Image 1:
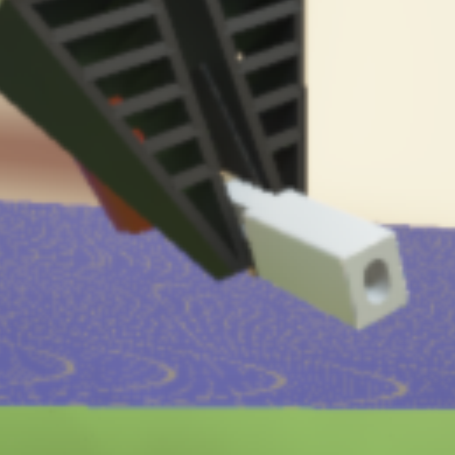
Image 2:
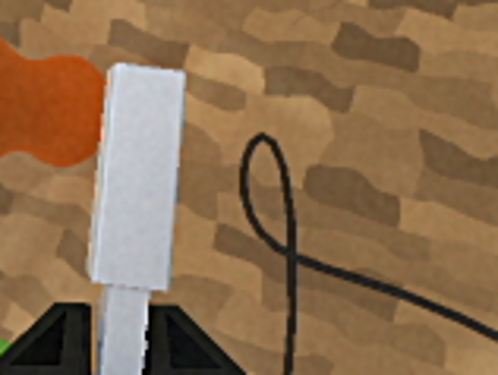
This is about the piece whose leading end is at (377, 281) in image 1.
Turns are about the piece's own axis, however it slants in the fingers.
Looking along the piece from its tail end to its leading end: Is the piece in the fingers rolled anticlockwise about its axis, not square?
no

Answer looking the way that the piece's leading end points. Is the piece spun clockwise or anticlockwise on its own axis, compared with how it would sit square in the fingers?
clockwise
